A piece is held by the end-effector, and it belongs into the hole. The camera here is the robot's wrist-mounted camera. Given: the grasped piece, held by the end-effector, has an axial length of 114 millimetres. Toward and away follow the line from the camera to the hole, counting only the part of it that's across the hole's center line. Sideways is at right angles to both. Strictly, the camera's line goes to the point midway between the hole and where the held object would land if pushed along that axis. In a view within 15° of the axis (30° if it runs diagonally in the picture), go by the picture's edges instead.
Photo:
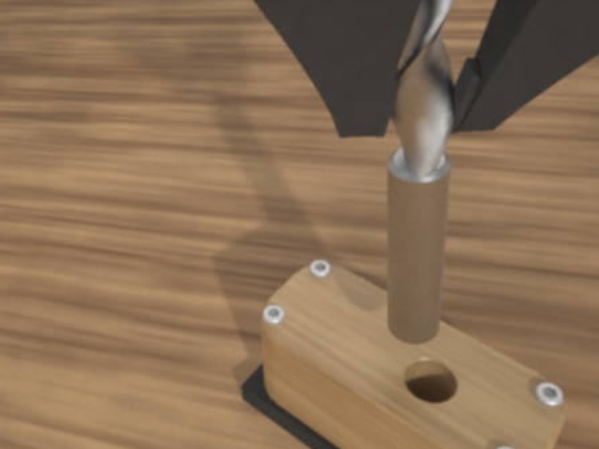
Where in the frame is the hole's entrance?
(430,380)

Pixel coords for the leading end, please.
(413,327)

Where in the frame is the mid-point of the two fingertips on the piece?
(413,125)

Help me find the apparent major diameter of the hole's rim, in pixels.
54 px

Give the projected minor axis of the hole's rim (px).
41 px

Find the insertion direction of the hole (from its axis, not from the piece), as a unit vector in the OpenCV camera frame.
[0.10, 0.75, 0.65]

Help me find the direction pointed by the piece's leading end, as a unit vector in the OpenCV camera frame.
[0.18, 0.76, 0.63]

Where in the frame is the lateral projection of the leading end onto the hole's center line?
(437,349)

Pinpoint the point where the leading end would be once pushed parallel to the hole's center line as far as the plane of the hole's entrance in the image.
(407,358)

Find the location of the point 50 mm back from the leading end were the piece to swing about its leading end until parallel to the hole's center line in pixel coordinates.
(441,164)

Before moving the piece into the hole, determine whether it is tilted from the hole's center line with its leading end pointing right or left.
Right

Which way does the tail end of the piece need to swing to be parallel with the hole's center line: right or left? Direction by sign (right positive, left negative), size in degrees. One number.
5

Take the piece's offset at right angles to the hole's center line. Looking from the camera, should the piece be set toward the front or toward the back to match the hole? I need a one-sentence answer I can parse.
It should be set toward the front.

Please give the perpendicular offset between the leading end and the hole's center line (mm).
7.7 mm
